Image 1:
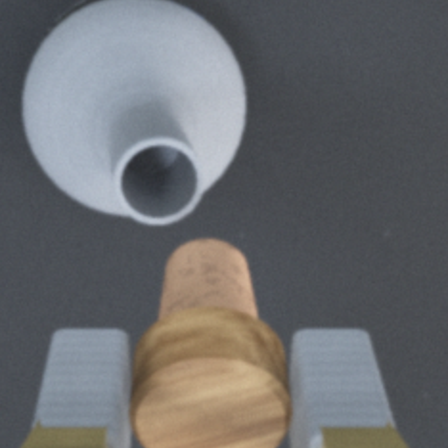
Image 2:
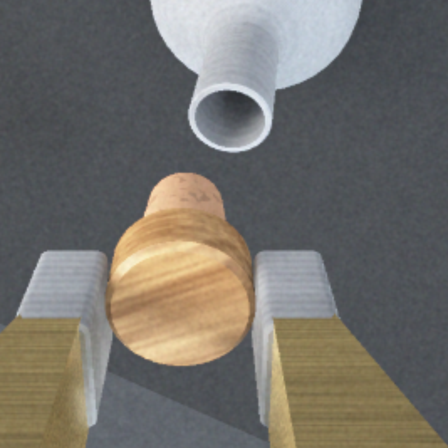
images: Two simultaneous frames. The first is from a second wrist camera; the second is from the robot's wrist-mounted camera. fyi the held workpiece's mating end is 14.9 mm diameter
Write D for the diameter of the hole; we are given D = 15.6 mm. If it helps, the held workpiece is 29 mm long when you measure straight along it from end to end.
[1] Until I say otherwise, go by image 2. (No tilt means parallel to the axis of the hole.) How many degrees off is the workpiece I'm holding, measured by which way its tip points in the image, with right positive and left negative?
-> -5.7°

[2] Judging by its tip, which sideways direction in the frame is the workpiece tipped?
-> Left

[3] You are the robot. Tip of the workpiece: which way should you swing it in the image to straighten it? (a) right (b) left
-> a

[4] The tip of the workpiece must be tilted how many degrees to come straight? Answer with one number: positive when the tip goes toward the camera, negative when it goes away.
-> +15.2°

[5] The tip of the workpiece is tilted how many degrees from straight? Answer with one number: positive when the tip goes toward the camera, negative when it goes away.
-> -15.2°

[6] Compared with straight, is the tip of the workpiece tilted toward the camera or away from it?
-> The tip is tilted 15.2° away from the camera.

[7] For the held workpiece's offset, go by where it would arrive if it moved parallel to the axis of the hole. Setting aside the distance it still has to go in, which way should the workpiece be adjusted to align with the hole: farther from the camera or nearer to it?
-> Farther

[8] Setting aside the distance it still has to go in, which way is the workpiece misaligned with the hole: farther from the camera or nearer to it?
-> Nearer

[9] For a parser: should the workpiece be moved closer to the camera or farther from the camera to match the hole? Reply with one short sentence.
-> It should be moved farther from the camera.

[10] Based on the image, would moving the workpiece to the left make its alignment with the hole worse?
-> Yes

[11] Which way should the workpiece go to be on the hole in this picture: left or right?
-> right
